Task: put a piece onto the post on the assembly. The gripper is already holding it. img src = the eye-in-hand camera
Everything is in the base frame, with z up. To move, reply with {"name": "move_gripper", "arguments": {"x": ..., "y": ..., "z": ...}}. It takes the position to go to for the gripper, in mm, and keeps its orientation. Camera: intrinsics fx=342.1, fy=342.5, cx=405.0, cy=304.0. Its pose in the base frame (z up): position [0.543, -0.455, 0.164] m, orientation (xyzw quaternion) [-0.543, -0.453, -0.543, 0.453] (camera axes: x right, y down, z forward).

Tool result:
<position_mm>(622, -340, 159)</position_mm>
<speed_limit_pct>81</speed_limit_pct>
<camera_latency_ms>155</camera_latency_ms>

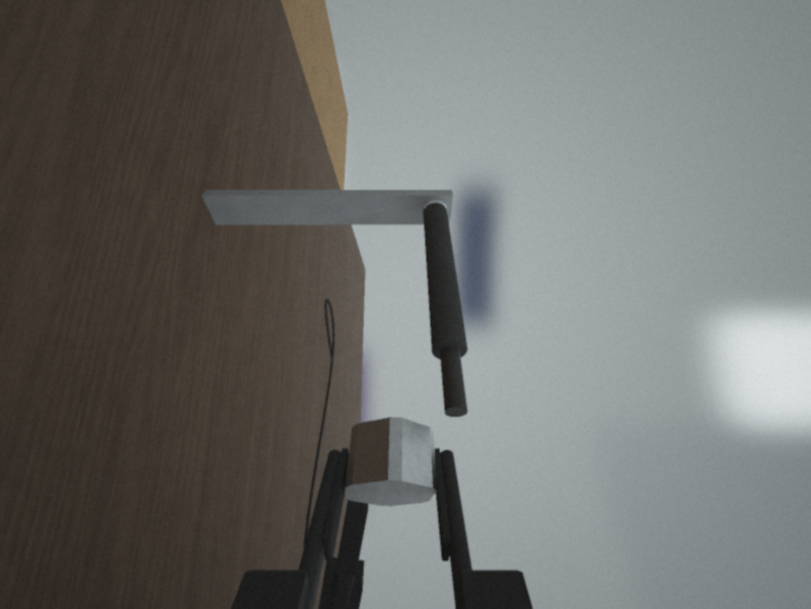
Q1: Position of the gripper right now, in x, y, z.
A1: (622, -340, 159)

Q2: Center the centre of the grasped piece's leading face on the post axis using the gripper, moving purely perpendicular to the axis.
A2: {"name": "move_gripper", "arguments": {"x": 611, "y": -348, "z": 183}}
